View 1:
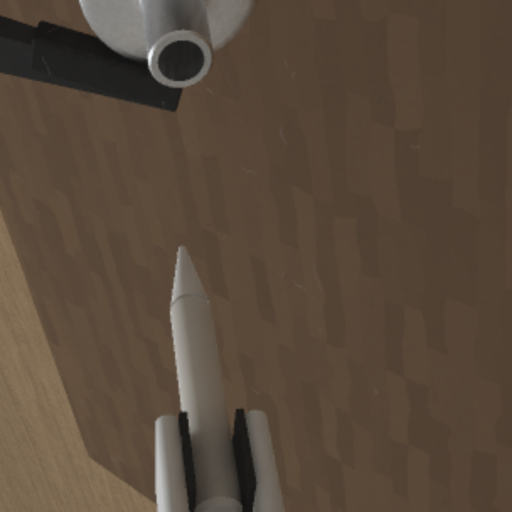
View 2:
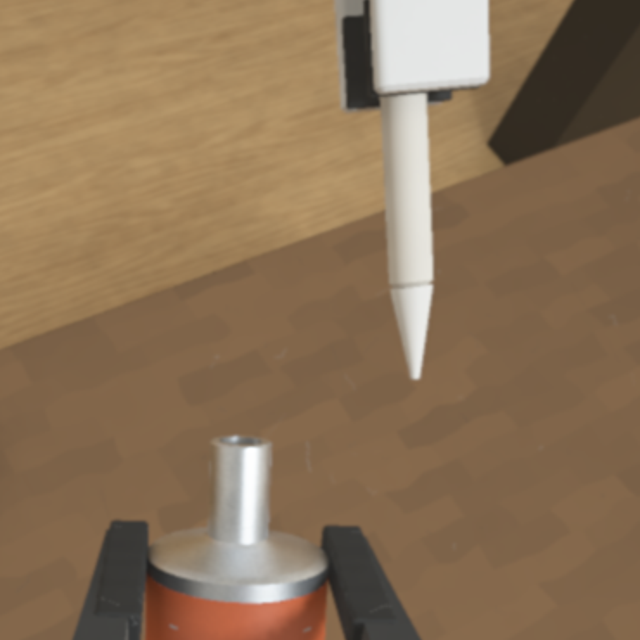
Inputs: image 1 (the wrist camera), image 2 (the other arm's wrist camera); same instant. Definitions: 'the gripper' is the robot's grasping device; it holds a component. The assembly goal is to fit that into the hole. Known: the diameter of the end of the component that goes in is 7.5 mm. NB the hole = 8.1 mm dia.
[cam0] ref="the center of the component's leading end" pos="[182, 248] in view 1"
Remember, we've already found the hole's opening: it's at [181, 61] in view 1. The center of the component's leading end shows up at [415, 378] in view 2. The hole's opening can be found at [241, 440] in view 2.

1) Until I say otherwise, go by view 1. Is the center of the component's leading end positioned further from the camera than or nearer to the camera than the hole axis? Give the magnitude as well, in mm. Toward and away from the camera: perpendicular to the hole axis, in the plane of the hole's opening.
33.6 mm further
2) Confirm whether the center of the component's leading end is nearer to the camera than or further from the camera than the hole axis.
further
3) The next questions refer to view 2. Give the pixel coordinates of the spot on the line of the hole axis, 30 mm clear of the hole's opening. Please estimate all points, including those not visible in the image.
[247, 273]
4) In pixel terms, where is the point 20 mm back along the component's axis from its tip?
[410, 270]
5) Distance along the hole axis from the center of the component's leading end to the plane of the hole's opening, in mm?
11.5 mm
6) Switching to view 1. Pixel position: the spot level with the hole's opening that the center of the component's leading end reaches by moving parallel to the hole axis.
[177, 206]
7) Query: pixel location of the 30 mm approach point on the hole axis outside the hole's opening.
[198, 186]
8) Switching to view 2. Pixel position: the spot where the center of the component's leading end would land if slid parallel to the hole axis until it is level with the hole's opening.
[410, 438]
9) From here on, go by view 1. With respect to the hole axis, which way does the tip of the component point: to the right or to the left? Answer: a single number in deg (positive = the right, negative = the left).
-1
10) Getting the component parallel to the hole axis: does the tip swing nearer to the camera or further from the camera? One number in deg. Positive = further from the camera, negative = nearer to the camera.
-8
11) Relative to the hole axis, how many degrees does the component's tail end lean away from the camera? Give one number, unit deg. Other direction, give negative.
-8
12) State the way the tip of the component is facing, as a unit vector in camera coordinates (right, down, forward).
[-0.07, -0.79, 0.61]
